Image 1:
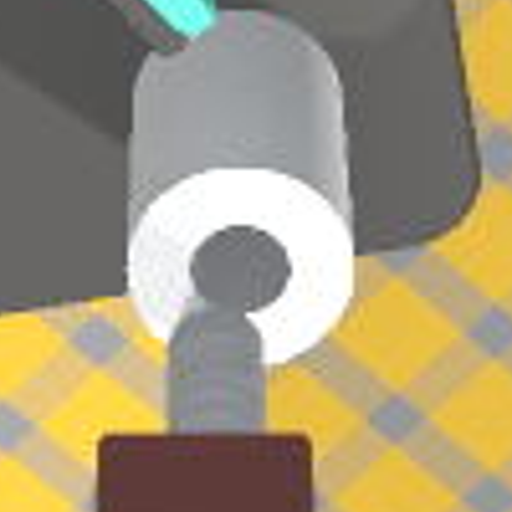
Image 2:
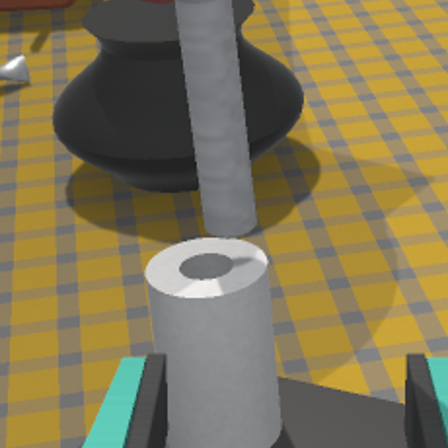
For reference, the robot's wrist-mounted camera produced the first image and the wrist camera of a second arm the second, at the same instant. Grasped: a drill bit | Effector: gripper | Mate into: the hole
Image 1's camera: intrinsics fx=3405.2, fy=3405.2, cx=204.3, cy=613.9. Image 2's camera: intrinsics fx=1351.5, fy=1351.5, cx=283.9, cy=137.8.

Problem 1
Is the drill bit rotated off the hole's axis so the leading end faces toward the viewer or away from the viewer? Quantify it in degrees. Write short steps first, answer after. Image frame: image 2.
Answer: Leading end at (231, 228)
20 mm back along its center line: (209, 48)
If it were straight, that would be at (213, 46)
The difference has a component of 1.8 px toward the viewer
At about 3.48 px/mm, that's 1.8 / 3.48 = 0.5 mm
Its rear end leans asin(0.5 / 20) = 1° that way, so its leading end points away from the viewer
So: Away, 1°
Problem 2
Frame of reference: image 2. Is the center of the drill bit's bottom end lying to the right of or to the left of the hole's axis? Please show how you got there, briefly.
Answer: Leading end at (231, 228), hole at (206, 266)
Gap along the axis ≈ 3.4 mm
Pushed straight in, it lands at (234, 257)
Its miss has a component of 28.6 px to the right
Scale that way ≈ 9.66 px/mm
Offset = 28.6 / 9.66 = 3.0 mm
So: Right
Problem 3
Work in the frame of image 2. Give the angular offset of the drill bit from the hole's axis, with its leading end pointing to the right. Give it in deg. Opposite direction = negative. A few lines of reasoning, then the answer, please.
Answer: Leading end at (231, 228)
20 mm back along its center line: (209, 48)
If it were straight, that would be at (213, 46)
The difference has a component of 5.1 px to the left
At about 10.32 px/mm, that's 5.1 / 10.32 = 0.5 mm
Its rear end leans asin(0.5 / 20) = 1° that way, so its leading end points to the right
So: 1
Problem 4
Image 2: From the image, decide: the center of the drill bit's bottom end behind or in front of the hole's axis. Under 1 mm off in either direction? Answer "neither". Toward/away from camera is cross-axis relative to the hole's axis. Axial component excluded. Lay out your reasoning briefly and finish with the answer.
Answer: Image 2: leading end at (231, 228), hole at (206, 266)
Image 1: leading end at (215, 346), hole at (240, 270)
Let g be the gap along the axis, d the offset away from image 2's camera, and s the offset to the right in image 2
s ≈ 3.0 mm
In image 2 it looks 3.6 mm out along the axis: 0.88 g + 0.48 d - 0.01 s = 3.6
In image 1 it looks -1.4 mm across the axis (right is positive): 0.66 d - 0.75 s = -1.4
Solving: g = 3.4 mm, d = 1.3 mm
So: Behind
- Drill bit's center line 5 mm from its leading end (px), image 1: (216, 390)
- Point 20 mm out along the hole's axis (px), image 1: (243, 462)
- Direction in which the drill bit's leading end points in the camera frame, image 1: [0.00, -0.54, 0.84]
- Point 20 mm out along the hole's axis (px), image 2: (187, 86)
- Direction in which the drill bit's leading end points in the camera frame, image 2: [0.09, 0.90, 0.43]
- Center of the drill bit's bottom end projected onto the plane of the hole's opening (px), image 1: (215, 315)
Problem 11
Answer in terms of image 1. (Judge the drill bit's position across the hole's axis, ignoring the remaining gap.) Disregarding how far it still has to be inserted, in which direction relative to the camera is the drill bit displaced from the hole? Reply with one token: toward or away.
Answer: away
